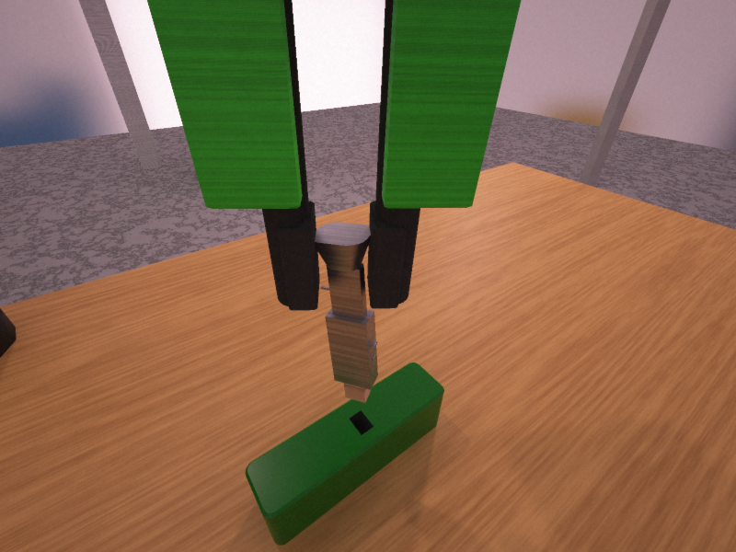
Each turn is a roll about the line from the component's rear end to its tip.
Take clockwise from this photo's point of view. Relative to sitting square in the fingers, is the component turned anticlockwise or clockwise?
Clockwise
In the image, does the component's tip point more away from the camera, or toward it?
Away
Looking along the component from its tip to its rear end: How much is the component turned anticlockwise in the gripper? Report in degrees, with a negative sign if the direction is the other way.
25
